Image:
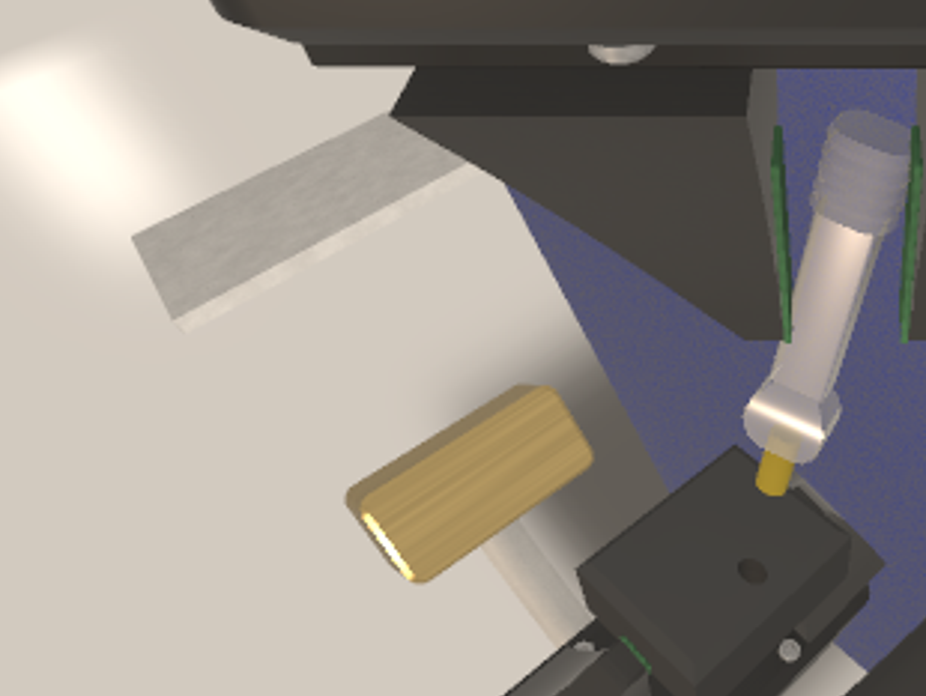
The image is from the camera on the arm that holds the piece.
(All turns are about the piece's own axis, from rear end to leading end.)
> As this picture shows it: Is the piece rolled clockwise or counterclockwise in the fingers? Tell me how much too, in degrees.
clockwise, 20°
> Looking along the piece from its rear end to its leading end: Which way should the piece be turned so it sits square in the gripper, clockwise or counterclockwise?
counterclockwise
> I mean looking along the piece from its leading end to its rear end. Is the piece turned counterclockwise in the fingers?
yes
